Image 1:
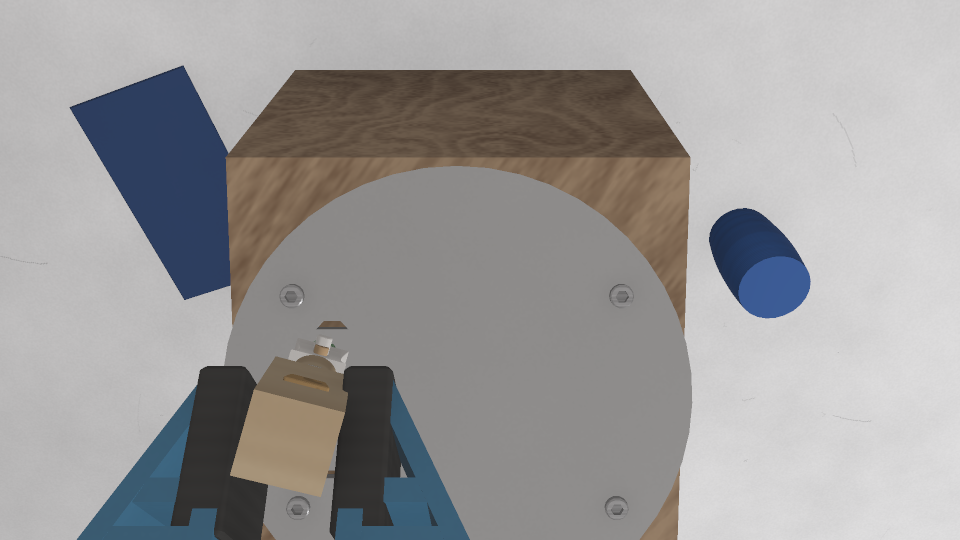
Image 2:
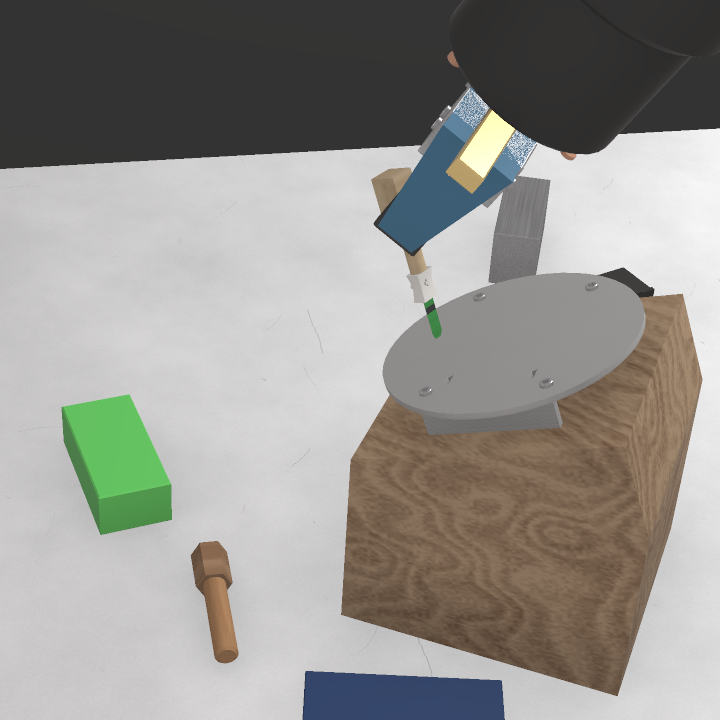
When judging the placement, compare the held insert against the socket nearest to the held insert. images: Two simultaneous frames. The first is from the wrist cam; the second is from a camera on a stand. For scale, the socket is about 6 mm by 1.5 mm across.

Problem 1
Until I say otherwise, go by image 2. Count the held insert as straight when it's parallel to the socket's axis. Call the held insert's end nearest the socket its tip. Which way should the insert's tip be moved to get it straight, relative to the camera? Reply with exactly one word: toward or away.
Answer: away
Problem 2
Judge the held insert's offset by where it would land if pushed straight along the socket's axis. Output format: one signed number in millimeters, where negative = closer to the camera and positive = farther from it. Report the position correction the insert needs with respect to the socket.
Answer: -1.4
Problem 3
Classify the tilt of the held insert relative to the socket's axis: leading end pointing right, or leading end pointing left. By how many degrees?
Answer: Left, 1 degree
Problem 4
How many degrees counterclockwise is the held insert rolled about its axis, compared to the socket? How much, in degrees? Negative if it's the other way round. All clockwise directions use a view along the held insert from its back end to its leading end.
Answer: -17
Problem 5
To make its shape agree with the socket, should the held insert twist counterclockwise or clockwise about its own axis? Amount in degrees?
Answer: Counterclockwise, 17 degrees
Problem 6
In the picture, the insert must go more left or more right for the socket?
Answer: More left
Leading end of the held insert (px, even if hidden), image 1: [325, 343]
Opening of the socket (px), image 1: [331, 325]
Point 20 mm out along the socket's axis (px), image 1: [309, 348]
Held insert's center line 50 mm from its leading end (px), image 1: [294, 426]
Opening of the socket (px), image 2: [448, 380]
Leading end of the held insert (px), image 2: [437, 337]
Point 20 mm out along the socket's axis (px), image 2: [432, 327]
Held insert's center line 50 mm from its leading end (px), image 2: [395, 191]
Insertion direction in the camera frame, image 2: [0.29, 0.85, 0.45]
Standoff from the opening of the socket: 15.2 mm
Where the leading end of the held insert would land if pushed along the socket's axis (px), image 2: [450, 377]
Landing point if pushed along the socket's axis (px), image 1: [340, 325]
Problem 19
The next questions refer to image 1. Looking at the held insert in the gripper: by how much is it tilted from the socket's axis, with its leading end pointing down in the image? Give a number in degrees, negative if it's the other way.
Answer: 2
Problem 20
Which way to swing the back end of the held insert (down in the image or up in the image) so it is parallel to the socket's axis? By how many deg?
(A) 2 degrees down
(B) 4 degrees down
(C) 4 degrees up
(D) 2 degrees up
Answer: A
